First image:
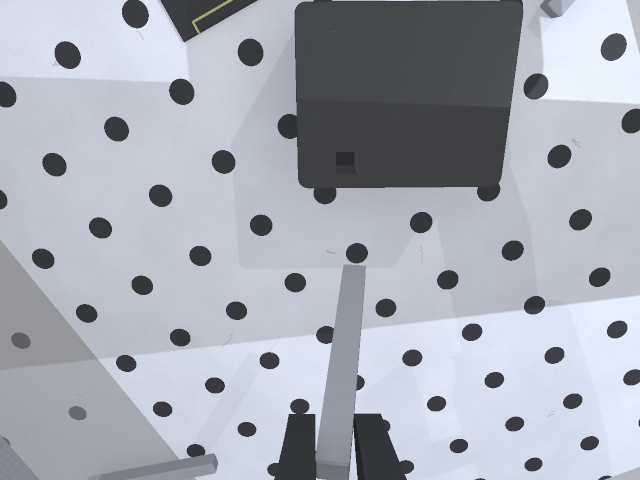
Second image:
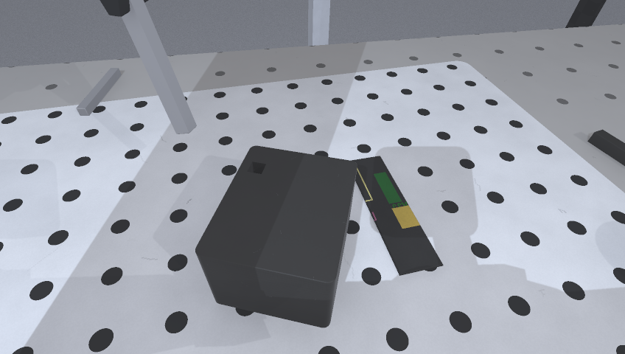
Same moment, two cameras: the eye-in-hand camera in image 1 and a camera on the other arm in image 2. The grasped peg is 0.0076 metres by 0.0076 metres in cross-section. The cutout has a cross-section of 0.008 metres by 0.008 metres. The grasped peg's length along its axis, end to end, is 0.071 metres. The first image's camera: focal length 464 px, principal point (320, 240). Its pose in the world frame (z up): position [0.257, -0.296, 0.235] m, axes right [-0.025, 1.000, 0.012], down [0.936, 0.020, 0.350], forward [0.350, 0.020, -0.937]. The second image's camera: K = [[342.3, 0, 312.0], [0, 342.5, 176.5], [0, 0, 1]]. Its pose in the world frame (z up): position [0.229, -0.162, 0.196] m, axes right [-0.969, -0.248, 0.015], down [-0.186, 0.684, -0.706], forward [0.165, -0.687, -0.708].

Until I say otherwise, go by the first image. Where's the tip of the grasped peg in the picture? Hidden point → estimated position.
(354, 272)
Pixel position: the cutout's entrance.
(346, 163)
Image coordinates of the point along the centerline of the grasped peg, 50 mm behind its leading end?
(340, 394)
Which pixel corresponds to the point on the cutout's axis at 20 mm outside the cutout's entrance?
(351, 175)
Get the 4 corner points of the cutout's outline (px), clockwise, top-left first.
(335, 152), (358, 152), (357, 174), (335, 174)
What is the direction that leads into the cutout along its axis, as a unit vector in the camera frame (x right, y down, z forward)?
[-0.01, -0.35, 0.94]
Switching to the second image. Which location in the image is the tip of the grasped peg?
(187, 130)
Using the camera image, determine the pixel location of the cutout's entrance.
(256, 167)
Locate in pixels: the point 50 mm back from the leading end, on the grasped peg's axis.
(140, 25)
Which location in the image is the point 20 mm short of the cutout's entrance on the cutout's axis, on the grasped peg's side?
(252, 138)
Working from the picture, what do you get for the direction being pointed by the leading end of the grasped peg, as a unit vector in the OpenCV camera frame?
[0.20, 0.82, 0.54]
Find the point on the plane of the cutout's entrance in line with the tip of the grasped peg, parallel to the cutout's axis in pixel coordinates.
(195, 159)
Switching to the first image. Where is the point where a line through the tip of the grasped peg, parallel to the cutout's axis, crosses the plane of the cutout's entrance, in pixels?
(350, 251)
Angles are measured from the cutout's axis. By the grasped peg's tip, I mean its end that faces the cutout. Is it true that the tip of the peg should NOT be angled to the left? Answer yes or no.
no
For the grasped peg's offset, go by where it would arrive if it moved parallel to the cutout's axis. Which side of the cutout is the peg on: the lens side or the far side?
the far side
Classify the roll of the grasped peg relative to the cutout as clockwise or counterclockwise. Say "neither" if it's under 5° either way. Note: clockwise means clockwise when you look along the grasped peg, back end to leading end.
neither
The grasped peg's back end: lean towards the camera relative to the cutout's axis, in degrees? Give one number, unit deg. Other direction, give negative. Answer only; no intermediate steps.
-12
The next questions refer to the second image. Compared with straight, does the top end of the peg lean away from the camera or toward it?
away
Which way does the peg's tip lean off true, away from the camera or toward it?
Toward
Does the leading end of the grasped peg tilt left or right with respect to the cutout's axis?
right
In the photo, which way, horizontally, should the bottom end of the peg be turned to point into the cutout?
Left
